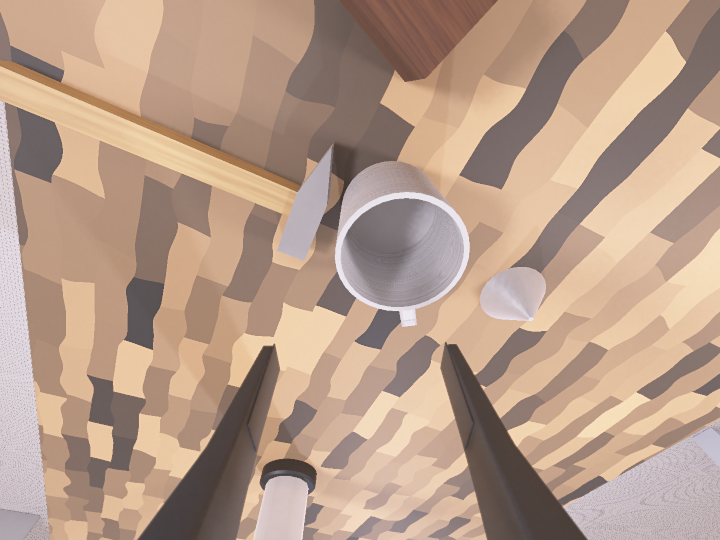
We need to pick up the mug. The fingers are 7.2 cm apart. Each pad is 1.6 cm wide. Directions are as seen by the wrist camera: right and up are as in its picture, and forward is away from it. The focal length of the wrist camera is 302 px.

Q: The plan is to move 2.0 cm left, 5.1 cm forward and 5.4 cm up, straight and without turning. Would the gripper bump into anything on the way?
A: No
